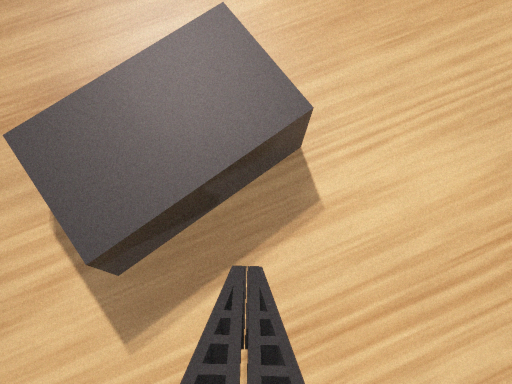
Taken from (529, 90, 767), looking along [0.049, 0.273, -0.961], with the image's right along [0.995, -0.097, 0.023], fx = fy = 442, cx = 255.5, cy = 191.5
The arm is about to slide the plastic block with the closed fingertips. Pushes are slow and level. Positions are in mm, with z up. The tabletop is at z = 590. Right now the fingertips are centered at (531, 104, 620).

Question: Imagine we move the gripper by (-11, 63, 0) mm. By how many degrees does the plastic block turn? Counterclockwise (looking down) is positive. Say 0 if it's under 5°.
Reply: 28

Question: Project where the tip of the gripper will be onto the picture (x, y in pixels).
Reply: (202, 105)

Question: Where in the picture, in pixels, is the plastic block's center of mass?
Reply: (169, 141)
